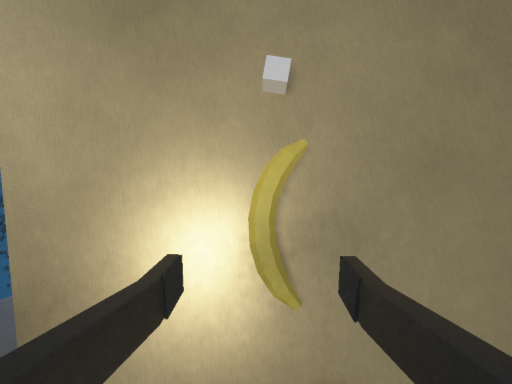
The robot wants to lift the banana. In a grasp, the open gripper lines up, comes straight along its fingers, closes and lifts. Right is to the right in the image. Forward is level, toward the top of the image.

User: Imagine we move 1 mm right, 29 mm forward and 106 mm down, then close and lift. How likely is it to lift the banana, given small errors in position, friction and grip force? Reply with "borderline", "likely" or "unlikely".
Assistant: likely

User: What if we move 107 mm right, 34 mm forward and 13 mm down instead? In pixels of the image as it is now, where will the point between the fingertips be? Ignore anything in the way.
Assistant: [441, 210]

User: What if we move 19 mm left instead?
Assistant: [225, 273]

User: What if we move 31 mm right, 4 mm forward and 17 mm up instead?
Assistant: [326, 272]
